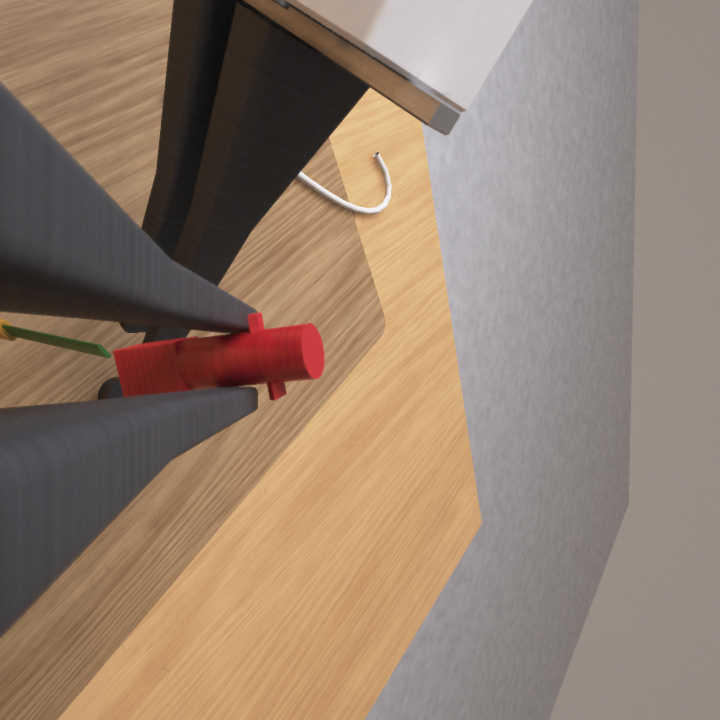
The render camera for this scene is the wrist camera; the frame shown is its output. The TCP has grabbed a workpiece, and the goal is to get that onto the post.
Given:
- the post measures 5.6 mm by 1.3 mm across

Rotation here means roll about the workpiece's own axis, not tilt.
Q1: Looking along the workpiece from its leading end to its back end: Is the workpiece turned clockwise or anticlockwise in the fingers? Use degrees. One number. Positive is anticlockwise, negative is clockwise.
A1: -12
